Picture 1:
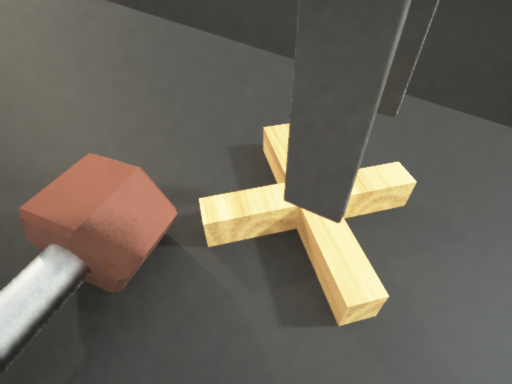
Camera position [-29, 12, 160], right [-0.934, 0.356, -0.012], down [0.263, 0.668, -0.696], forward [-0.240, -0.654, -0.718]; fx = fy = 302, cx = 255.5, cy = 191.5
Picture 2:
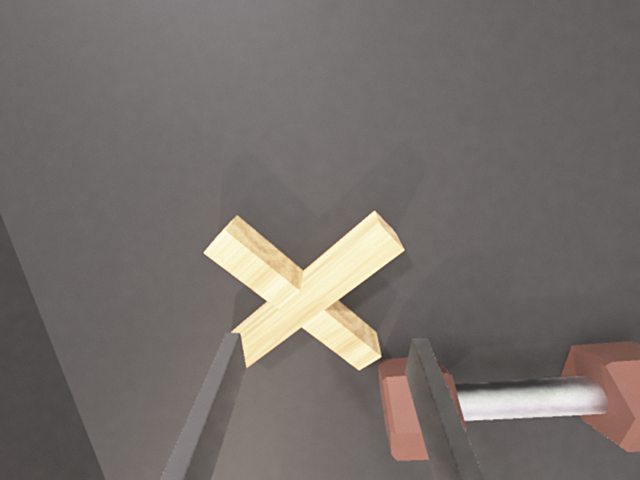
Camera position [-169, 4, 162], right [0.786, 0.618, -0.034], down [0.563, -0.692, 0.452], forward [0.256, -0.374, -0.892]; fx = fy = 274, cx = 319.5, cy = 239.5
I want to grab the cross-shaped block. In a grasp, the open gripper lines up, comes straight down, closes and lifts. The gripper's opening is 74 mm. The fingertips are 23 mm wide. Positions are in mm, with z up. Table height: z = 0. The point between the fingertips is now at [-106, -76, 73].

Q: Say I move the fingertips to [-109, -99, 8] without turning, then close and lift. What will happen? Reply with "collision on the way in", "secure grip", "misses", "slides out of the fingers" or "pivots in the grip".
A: secure grip

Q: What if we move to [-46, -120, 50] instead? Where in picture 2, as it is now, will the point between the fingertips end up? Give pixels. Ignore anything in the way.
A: [356, 400]

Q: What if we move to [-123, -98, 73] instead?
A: [268, 361]

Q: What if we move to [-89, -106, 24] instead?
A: [318, 327]

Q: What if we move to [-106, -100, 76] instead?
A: [293, 383]
